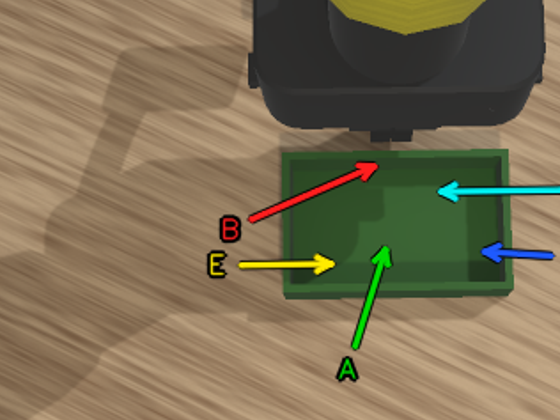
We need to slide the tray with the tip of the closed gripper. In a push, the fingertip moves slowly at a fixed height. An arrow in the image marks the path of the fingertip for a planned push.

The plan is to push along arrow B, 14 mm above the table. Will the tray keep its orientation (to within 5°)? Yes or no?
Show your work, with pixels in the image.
The push goes from (251, 219) to (373, 166).
In the image, it goes mostly right.
The center of mass is at (395, 226).
The push's line passes above the center of mass.
Pushing right, above the center of mass, turns it clockwise.
Answer: No
